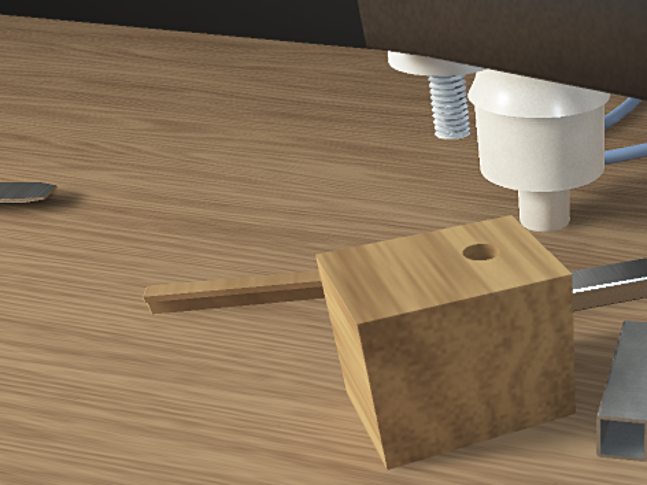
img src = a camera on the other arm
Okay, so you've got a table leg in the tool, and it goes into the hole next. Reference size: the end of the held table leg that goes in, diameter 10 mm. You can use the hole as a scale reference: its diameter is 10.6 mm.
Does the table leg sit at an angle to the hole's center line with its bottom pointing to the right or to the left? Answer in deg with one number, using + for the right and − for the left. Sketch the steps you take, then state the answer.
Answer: Bottom at (452, 134)
10 mm back along its center line: (448, 96)
If it were straight, that would be at (448, 96)
The difference has a component of 0.0 px to the left
At about 3.72 px/mm, that's 0.0 / 3.72 = 0.0 mm
Its upper end leans asin(0.0 / 10) = 0° that way
=> 0

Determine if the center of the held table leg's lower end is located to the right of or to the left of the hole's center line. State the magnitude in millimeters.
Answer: left, 4.5 mm

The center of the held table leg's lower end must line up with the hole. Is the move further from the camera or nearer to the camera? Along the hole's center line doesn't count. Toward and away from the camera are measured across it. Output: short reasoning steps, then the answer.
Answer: Bottom at (452, 134), hole at (481, 252)
Gap along the axis ≈ 26.8 mm
Pushed straight in, it lands at (462, 225)
Its miss has a component of 28.0 px further from the camera
Scale that way ≈ 1.51 px/mm
Offset = 28.0 / 1.51 = 18.5 mm
=> nearer

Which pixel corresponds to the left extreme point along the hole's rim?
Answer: (462, 253)

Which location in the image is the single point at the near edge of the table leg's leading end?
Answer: (453, 140)

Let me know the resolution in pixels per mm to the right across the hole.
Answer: 3.5
